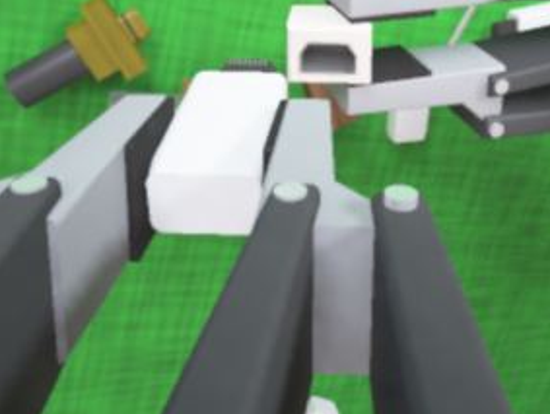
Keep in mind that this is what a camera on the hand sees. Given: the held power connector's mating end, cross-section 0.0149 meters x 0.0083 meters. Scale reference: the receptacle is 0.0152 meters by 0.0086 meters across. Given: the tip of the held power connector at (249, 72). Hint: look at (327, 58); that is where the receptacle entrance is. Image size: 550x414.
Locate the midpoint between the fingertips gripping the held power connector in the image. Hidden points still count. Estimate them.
(228, 147)
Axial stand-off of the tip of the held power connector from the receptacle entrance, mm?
10.6 mm
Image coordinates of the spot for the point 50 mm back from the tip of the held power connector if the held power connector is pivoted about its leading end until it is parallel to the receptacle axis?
(209, 182)
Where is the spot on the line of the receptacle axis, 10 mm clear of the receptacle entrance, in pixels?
(326, 73)
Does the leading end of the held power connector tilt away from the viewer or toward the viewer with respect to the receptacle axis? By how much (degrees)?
toward, 1.7°
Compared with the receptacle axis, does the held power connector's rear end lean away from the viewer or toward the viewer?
away
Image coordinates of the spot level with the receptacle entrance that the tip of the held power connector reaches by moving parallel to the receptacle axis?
(255, 57)
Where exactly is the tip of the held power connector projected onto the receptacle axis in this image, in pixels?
(326, 74)
